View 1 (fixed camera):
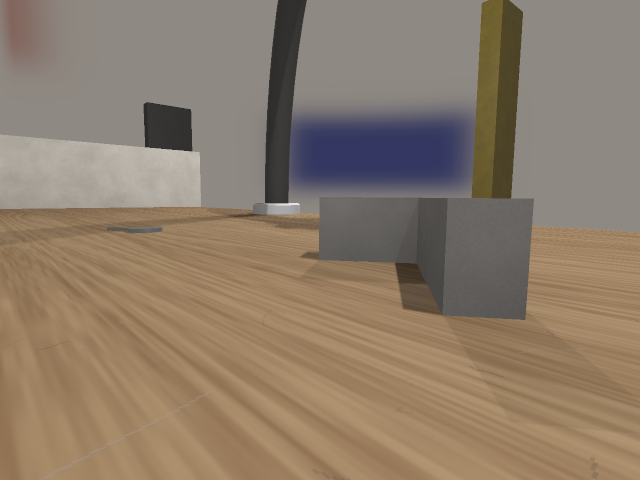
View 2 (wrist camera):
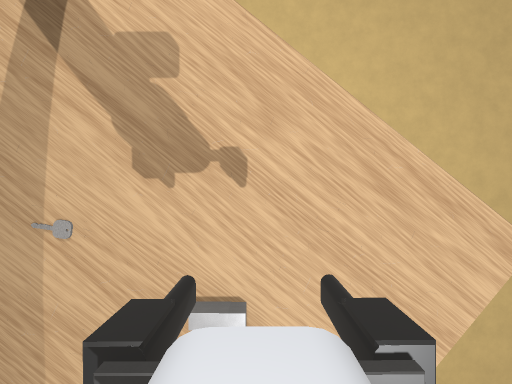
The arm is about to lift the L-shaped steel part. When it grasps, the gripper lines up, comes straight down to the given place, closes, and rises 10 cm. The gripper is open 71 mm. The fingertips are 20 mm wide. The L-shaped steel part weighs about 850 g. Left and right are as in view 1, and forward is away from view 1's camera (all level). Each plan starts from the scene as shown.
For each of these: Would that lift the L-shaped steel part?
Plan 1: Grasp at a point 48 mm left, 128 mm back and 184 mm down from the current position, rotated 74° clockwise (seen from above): No
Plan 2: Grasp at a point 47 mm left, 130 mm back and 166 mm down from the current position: No
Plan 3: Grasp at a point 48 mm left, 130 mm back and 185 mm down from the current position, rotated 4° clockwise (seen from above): Yes
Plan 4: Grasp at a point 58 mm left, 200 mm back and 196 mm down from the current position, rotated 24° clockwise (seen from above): No
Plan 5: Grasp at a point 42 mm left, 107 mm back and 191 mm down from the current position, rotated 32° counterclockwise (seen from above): Yes
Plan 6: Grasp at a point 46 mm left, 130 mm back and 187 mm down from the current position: Yes
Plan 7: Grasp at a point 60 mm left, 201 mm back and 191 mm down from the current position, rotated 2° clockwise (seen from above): No
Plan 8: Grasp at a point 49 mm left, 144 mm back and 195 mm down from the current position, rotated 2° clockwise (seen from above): Yes
